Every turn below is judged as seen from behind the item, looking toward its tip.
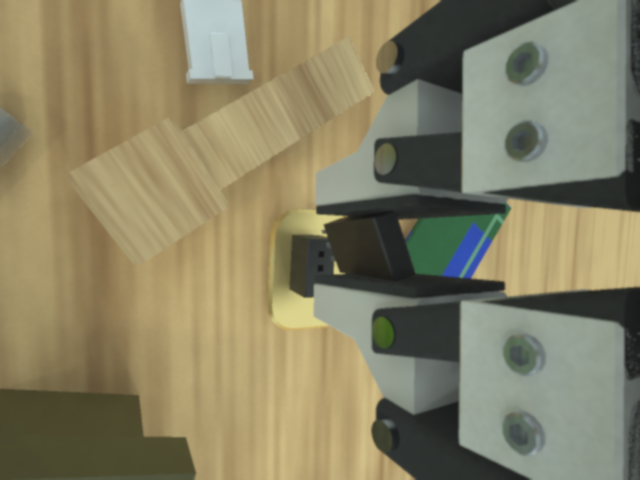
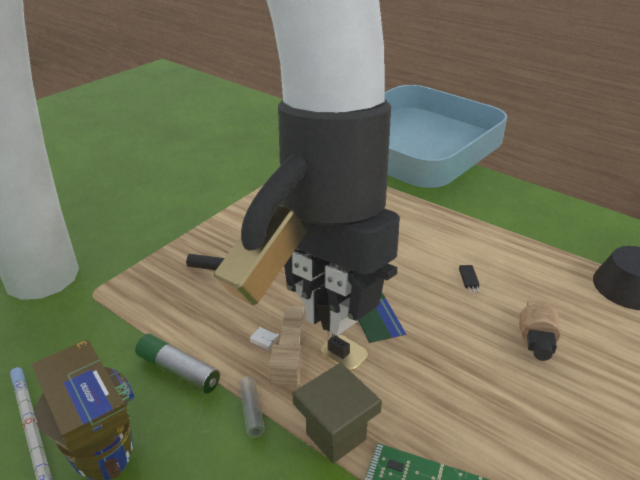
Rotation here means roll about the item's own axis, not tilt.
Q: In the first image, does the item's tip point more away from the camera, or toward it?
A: Away

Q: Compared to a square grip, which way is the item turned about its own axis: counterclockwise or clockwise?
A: Counterclockwise
